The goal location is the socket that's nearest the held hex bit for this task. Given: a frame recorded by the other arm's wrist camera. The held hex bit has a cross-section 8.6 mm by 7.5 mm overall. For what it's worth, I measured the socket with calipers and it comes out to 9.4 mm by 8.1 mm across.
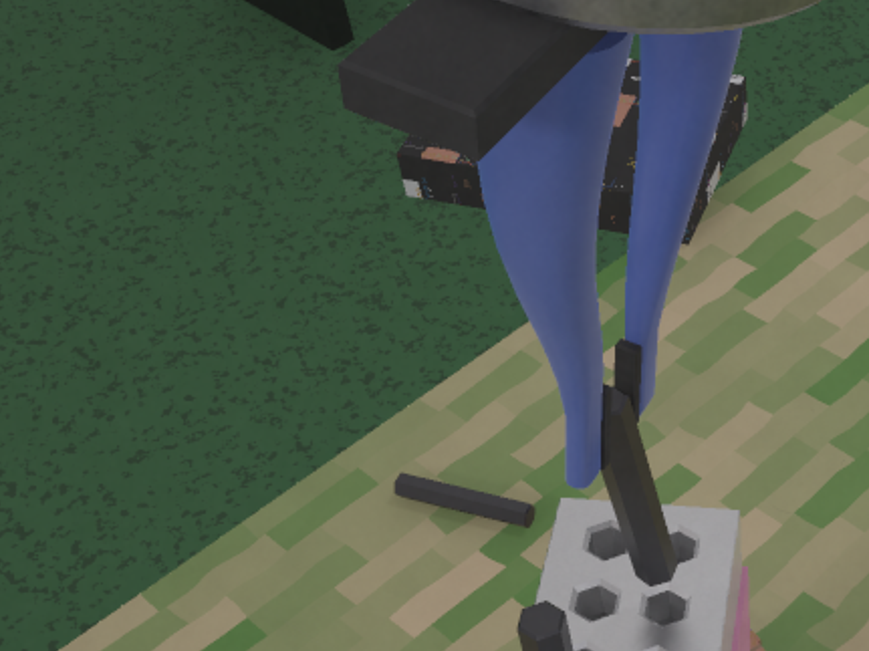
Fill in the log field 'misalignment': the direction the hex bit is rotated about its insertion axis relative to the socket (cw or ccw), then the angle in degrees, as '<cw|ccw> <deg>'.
cw 10
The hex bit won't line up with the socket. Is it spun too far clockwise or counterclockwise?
It's spun 10° too far clockwise.
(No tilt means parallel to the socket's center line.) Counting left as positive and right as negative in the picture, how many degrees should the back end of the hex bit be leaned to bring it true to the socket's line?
-7°
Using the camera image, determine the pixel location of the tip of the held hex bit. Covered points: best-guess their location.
x=657, y=571
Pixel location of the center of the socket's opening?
x=665, y=605
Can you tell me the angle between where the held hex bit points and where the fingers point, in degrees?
14°
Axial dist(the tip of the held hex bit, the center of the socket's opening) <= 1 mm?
no
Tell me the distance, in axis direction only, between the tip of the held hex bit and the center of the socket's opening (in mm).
9.3 mm
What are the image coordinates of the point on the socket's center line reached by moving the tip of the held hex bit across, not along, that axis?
x=662, y=576
